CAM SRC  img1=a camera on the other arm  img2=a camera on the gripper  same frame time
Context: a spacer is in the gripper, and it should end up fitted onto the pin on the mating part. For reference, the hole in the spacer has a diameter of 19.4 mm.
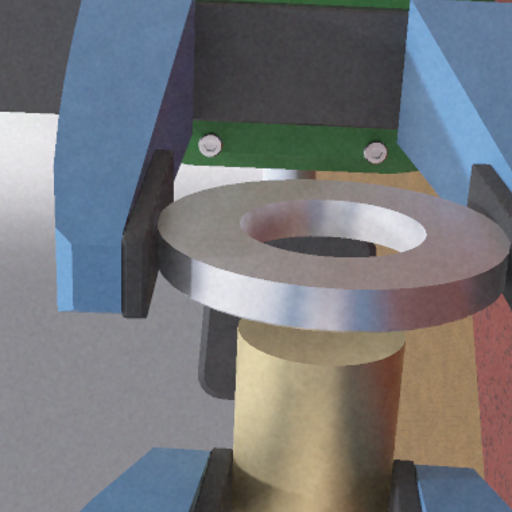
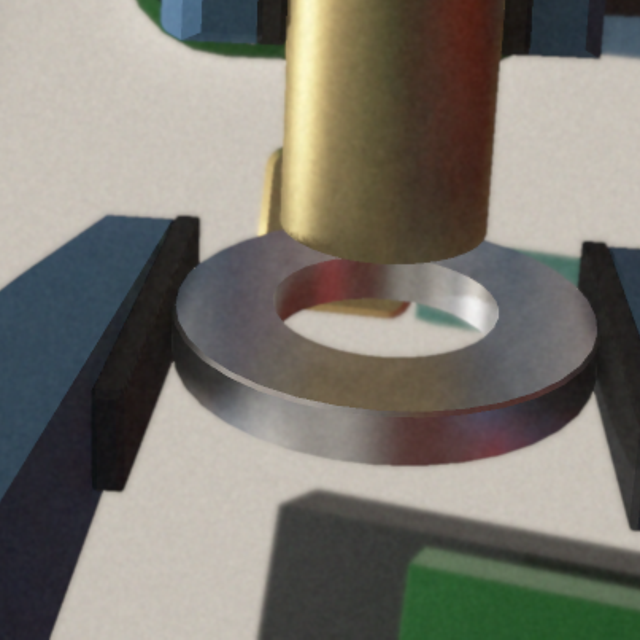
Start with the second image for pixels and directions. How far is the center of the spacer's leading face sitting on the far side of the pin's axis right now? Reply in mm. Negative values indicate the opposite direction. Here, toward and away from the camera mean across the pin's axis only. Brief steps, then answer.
Leading end at [385, 302], pin at [383, 221]
Gap along the axis ≈ 6.7 mm
Pushed straight on, it lands at [389, 229]
Its miss has a component of 8.1 px nearer to the camera
Scale that way ≈ 4.49 px/mm
Offset = 8.1 / 4.49 = 1.8 mm
Final answer: -1.8
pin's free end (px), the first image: [321, 329]
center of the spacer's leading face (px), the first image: [330, 265]
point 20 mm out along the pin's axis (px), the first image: [334, 145]
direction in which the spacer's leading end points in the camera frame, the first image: [-0.05, 0.92, 0.38]
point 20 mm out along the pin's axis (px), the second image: [372, 429]
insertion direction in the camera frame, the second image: [0.04, -0.97, -0.25]
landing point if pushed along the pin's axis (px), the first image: [325, 323]

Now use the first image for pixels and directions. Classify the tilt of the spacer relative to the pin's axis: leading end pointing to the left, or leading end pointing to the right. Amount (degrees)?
0°
